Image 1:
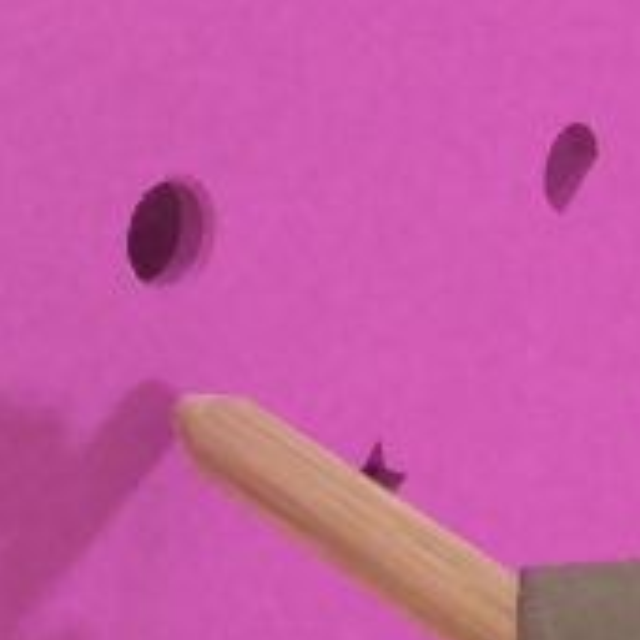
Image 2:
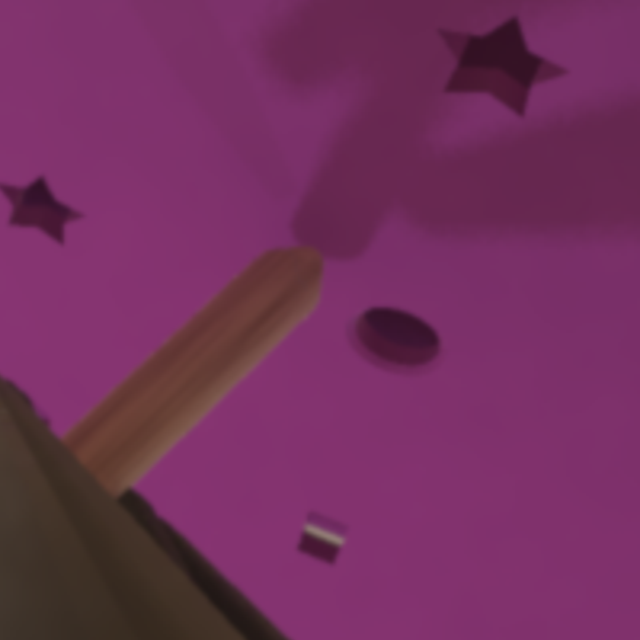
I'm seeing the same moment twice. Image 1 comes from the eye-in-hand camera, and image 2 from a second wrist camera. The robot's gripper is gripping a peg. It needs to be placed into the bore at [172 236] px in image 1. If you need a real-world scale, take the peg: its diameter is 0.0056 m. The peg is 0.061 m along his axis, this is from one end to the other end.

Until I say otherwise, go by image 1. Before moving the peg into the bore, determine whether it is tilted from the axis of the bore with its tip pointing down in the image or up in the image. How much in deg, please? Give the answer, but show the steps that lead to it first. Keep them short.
Tip at [184, 410]
20 mm back along its center line: [425, 573]
If it were straight, that would be at [435, 488]
The difference has a component of 86.9 px down in the image
At about 17.12 px/mm, that's 86.9 / 17.12 = 5.1 mm
Its rear end leans asin(5.1 / 20) = 15° that way, so its tip points up in the image
So: 15° up

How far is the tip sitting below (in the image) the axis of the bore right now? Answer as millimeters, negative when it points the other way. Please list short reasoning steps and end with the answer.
Tip at [184, 410], bore at [172, 236]
Gap along the axis ≈ 1.4 mm
Pushed straight in, it lands at [167, 405]
Its miss has a component of 163.4 px down in the image
Scale that way ≈ 16.14 px/mm
Offset = 163.4 / 16.14 = 10.1 mm
So: 10.1

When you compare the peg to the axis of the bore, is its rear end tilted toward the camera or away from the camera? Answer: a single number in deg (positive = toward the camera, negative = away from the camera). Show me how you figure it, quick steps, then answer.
If it were straight, the peg would be seen about 49° from end-on
It's seen about 58° from end-on
Its rear end leans 58 - 49 = 9° away from the camera, so its tip points toward the camera
So: -9

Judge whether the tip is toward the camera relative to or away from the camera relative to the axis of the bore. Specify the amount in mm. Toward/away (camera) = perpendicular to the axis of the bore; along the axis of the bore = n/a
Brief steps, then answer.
Image 1: tip at [184, 410], bore at [172, 236]
Image 2: tip at [309, 259], bore at [395, 341]
Let g be the gap along the axis, d the offset away from image 1's camera, and s the offset downward in image 1
s ≈ 10.1 mm
In image 1 it looks 3.2 mm out along the axis: 0.73 g + 0.68 d - 0.03 s = 3.2
In image 2 it looks -8.0 mm across the axis (right is positive): -0.88 d - 0.47 s = -8.0
Solving: g = 1.4 mm, d = 3.7 mm
So: 3.7 mm away
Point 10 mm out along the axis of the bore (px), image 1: [294, 267]
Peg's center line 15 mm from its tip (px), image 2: [198, 364]
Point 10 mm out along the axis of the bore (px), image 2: [351, 439]
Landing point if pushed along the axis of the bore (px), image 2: [316, 246]
